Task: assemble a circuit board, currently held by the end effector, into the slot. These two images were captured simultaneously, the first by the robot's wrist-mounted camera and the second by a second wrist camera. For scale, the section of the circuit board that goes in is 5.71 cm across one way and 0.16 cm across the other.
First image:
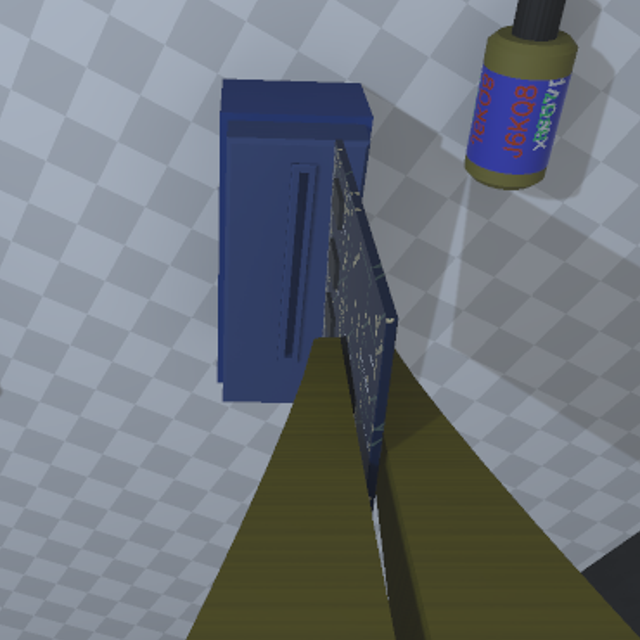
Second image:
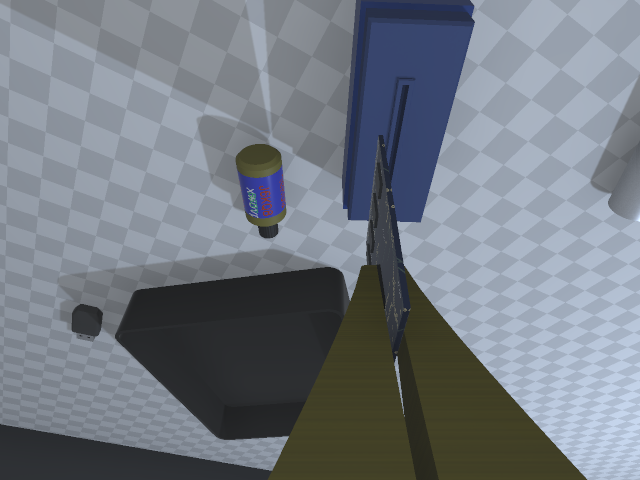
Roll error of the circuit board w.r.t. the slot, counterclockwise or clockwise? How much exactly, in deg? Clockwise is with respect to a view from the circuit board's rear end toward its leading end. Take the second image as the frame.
Counterclockwise, 2 deg
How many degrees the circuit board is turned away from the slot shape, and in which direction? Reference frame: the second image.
2° counterclockwise
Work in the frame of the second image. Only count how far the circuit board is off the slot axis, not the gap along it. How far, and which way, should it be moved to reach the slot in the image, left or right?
9.9 mm right
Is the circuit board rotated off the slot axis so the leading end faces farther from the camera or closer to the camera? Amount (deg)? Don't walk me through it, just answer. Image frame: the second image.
Closer, 4 deg
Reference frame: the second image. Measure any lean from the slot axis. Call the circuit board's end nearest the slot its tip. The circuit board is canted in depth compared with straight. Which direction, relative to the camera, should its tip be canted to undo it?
Away from the camera
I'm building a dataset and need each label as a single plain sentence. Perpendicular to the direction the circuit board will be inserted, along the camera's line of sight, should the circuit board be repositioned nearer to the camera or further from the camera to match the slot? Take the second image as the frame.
It should be repositioned nearer to the camera.
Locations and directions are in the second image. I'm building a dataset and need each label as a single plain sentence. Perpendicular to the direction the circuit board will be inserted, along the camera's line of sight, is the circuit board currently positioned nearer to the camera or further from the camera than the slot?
It is positioned further from the camera.
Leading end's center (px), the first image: [331, 254]
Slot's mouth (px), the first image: [295, 273]
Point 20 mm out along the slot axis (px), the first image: [300, 322]
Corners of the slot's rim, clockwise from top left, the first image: [299, 173], [309, 173], [292, 357], [284, 357]
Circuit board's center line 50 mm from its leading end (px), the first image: [358, 393]
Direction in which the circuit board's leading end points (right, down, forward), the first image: [0.00, -0.52, 0.85]
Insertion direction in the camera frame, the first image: [-0.01, -0.58, 0.82]
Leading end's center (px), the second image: [373, 195]
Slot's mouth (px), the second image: [393, 156]
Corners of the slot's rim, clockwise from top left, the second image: [402, 85], [409, 85], [385, 211], [380, 211]
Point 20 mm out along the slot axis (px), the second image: [399, 188]
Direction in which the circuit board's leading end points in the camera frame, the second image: [0.00, -0.74, 0.67]
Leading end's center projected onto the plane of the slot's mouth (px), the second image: [371, 181]
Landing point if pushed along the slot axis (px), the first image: [327, 233]
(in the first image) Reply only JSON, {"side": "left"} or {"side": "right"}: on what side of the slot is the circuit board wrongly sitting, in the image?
{"side": "right"}
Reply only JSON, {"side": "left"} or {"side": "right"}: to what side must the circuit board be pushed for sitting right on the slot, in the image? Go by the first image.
{"side": "left"}
